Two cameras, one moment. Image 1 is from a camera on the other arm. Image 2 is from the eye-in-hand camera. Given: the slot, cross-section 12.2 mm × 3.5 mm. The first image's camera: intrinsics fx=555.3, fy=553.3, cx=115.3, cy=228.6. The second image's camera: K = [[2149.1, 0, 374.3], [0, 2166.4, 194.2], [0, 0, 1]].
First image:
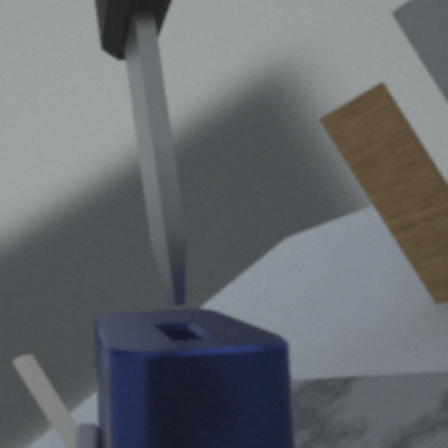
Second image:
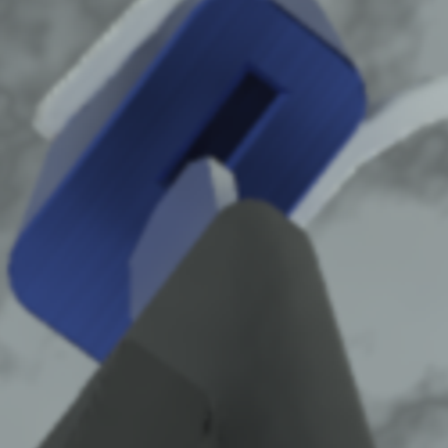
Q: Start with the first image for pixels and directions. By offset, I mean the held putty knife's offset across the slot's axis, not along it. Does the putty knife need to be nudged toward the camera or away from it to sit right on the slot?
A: Toward it

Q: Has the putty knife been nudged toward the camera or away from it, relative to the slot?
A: Away from it

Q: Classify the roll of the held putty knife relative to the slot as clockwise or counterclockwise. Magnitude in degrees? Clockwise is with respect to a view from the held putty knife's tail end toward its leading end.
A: counterclockwise, 0.6°

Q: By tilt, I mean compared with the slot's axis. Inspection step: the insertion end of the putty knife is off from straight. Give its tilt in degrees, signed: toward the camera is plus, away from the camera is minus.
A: 1.9°

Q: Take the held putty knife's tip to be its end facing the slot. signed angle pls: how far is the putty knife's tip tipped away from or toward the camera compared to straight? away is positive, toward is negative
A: -1.9°

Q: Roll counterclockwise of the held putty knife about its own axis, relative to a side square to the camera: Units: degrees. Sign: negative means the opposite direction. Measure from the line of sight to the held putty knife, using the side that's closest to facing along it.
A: 10.8

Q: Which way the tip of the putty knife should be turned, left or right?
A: It should be turned to the left.

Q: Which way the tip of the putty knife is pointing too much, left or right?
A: It points too much to the right.
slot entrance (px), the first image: (182, 330)
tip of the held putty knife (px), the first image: (176, 304)
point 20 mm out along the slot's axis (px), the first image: (173, 153)
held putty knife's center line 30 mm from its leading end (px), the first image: (143, 69)
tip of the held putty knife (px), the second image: (177, 190)
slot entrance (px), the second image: (222, 137)
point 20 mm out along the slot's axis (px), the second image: (226, 178)
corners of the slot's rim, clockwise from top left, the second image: (249, 70), (280, 94), (196, 203), (164, 179)
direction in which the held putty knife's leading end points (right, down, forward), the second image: [-0.12, -0.28, 0.95]
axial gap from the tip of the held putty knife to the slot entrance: 2.4 mm
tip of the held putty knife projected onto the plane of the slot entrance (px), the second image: (177, 185)
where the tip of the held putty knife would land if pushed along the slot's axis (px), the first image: (177, 323)

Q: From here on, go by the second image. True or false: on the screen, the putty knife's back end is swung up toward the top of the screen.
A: False

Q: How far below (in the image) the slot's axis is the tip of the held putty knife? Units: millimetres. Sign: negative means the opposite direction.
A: 4.3

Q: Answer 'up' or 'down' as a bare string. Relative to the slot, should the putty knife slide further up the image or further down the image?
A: up
